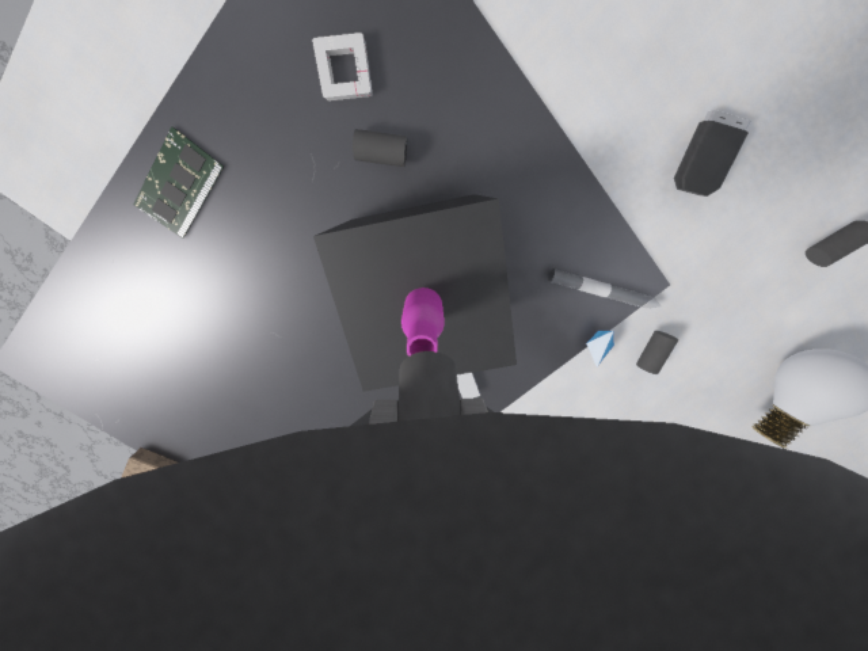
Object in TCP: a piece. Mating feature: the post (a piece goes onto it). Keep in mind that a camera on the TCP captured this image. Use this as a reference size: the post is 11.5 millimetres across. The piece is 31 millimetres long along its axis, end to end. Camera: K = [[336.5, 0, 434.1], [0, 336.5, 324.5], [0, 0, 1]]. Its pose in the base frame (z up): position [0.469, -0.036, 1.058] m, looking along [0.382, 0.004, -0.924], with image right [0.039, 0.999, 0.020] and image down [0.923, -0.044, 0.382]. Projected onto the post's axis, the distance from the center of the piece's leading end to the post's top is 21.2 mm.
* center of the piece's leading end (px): (428, 369)
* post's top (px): (422, 349)
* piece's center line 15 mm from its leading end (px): (429, 412)
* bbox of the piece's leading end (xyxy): [399, 350, 456, 385]
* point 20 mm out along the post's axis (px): (421, 378)
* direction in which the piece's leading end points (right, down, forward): [-0.04, -0.70, 0.71]
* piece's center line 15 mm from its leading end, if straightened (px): (428, 397)
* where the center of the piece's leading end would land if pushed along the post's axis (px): (427, 340)
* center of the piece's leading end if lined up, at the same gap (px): (421, 380)
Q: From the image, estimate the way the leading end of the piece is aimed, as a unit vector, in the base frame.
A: [-0.38, -0.01, -0.93]
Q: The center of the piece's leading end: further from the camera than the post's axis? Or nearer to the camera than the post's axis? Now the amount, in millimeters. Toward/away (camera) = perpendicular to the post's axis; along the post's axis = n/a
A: nearer, 3.9 mm
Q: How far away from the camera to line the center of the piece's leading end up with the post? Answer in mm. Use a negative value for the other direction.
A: 3.9
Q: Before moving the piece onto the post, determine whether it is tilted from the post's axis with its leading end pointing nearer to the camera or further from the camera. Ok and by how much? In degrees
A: nearer, 22°
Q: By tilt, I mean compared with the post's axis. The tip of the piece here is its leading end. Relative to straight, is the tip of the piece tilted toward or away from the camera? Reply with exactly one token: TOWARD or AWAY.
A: TOWARD
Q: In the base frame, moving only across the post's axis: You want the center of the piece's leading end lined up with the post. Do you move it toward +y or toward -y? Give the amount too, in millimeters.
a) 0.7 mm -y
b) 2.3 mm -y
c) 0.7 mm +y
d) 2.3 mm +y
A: b
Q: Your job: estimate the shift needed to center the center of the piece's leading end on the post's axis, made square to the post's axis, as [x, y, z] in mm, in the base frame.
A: [3.8, -2.3, 0.0]
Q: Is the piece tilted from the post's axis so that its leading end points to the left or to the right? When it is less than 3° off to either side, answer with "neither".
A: neither
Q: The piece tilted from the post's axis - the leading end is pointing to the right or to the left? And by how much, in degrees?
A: left, 2°
